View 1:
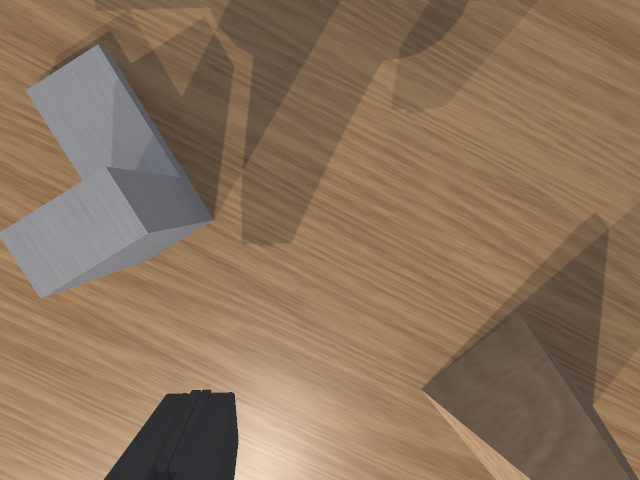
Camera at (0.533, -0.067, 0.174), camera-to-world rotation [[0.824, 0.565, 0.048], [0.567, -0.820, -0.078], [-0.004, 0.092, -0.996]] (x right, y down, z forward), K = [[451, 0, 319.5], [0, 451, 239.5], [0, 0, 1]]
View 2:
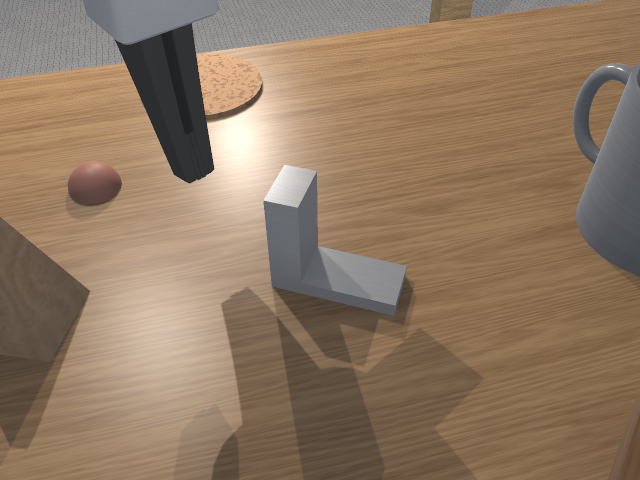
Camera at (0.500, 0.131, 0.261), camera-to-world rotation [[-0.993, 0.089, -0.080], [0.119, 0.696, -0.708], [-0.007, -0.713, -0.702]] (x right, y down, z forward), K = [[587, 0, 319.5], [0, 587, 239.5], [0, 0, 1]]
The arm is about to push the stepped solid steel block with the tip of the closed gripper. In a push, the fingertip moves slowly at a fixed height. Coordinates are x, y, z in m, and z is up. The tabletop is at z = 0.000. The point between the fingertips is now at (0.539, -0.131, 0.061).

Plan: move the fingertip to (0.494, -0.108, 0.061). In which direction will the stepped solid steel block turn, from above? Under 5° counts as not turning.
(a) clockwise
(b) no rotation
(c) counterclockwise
b
